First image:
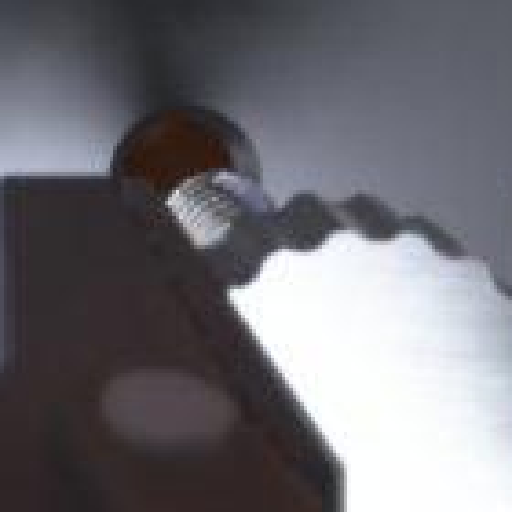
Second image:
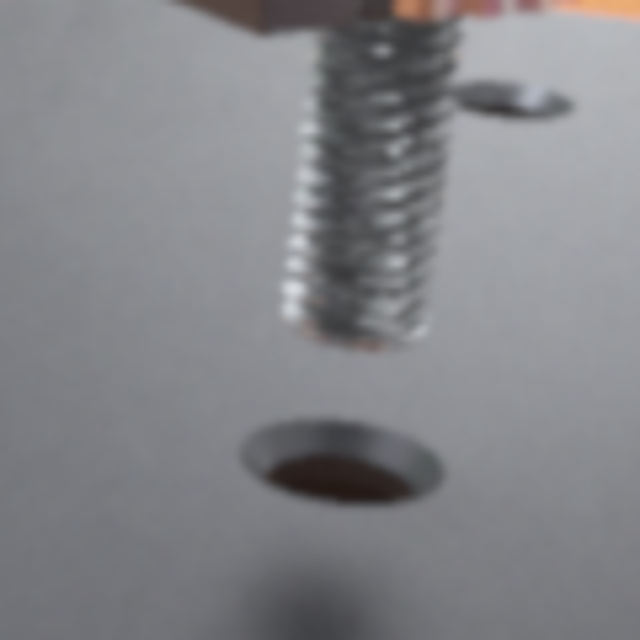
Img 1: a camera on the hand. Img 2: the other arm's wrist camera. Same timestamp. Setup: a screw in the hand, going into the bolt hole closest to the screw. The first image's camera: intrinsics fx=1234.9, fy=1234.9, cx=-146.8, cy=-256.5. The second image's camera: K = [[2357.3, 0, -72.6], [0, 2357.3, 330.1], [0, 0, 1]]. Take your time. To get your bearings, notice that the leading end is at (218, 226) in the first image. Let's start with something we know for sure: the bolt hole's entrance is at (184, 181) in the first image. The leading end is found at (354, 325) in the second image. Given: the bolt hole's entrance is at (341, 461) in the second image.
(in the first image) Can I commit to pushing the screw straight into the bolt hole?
Yes. It's lined up and straight, so slide it straight in.
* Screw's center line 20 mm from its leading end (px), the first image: (304, 343)
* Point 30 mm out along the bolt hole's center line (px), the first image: (303, 339)
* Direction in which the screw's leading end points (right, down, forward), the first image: [0.00, 0.00, 1.00]
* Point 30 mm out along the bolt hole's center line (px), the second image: (388, 42)
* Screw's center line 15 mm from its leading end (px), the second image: (378, 112)
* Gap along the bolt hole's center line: 10.2 mm
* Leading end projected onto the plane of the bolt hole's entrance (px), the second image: (339, 460)
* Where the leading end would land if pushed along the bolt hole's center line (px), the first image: (185, 183)
